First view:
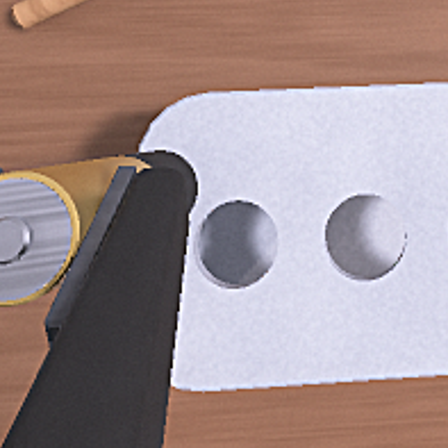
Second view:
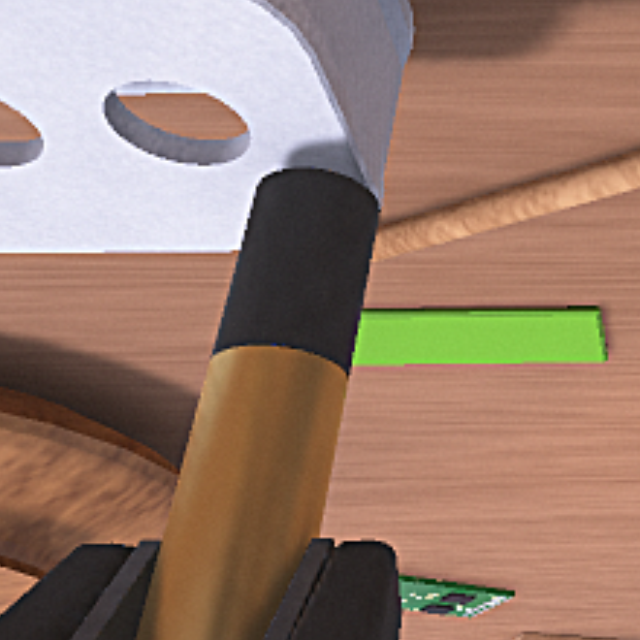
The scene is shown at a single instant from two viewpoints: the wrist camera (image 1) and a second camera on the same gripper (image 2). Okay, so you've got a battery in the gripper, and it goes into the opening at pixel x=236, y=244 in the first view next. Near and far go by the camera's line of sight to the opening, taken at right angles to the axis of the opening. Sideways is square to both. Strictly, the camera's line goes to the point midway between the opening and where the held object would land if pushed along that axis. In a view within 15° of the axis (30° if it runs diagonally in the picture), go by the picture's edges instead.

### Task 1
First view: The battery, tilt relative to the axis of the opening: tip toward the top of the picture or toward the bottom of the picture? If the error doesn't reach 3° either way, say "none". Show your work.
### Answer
Tip at [158, 190]
30 mm back along its center line: [75, 217]
If it were straight, that would be at [73, 221]
The difference has a component of 3.5 px toward the top of the picture
At about 10.8 px/mm, that's 3.5 / 10.8 = 0.3 mm
Its back end leans asin(0.3 / 30) = 1° that way, so its tip points toward the bottom of the picture
Final answer: none

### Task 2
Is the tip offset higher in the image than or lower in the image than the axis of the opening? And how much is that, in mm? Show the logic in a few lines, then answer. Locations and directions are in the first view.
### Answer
Tip at [158, 190], opening at [236, 244]
Gap along the axis ≈ 2.3 mm
Pushed straight in, it lands at [163, 189]
Its miss has a component of 56.0 px toward the top of the picture
Scale that way ≈ 7.78 px/mm
Offset = 56.0 / 7.78 = 7.2 mm
Final answer: Higher, 7.2 mm

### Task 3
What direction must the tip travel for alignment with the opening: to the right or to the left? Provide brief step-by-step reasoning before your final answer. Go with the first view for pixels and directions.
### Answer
Tip at [158, 190], opening at [236, 244]
Gap along the axis ≈ 2.3 mm
Pushed straight in, it lands at [163, 189]
Its miss has a component of 76.3 px to the left
Scale that way ≈ 7.52 px/mm
Offset = 76.3 / 7.52 = 10.1 mm
Final answer: Right

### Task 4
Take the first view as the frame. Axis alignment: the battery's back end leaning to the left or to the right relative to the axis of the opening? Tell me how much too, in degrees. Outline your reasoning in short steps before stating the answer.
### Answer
Tip at [158, 190]
30 mm back along its center line: [75, 217]
If it were straight, that would be at [73, 221]
The difference has a component of 1.5 px to the right
At about 10.52 px/mm, that's 1.5 / 10.52 = 0.1 mm
Its back end leans asin(0.1 / 30) = 0° that way
Final answer: 0°
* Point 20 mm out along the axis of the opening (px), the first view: [202, 273]
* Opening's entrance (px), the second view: [178, 125]
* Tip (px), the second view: [320, 198]
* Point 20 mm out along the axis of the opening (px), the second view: [108, 337]
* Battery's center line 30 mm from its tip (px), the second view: [244, 533]
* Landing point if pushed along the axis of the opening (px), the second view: [324, 177]

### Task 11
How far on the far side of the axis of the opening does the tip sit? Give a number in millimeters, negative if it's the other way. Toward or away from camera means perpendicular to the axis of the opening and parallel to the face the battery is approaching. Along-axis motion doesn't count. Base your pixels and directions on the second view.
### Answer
2.3
